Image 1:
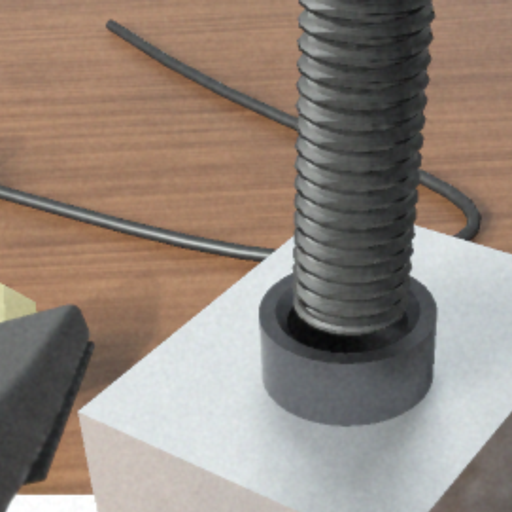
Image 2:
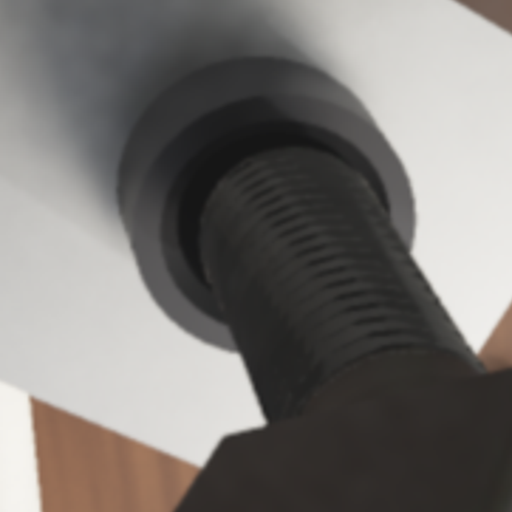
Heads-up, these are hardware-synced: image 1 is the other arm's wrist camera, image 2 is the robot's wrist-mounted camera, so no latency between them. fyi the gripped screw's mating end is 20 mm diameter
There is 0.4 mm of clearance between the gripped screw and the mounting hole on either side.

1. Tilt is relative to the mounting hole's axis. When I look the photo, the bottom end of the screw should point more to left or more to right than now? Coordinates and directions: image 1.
right
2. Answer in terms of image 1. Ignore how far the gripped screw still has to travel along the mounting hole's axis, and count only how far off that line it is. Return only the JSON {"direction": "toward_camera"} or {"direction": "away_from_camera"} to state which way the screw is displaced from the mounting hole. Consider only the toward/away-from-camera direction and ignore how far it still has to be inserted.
{"direction": "toward_camera"}
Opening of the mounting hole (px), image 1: [347, 309]
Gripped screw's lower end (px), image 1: [349, 304]
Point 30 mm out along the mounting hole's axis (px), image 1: [348, 148]
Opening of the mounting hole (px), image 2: [278, 229]
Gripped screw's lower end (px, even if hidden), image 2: [290, 231]
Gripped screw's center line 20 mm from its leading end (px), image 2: [323, 297]
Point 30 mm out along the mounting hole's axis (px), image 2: [334, 343]
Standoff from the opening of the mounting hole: 1.7 mm
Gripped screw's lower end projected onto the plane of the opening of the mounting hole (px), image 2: [287, 225]
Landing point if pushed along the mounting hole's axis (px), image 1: [349, 313]
